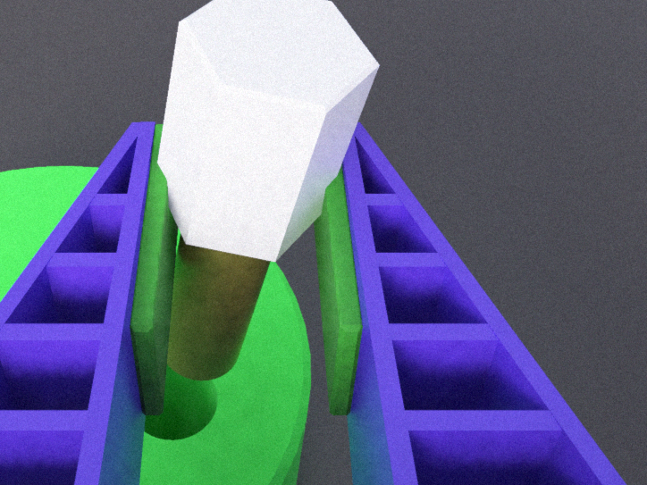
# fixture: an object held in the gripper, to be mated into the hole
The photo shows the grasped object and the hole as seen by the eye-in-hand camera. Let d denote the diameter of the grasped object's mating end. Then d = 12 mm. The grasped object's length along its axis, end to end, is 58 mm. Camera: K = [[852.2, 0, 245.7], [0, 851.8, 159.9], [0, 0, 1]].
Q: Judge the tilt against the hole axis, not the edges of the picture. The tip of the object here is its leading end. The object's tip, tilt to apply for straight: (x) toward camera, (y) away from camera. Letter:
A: x
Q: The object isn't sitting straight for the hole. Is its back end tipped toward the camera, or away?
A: Toward
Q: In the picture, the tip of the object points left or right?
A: left
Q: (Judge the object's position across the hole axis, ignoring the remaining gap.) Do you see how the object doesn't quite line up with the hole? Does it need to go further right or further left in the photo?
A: It needs to go further left.
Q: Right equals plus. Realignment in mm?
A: -4 mm
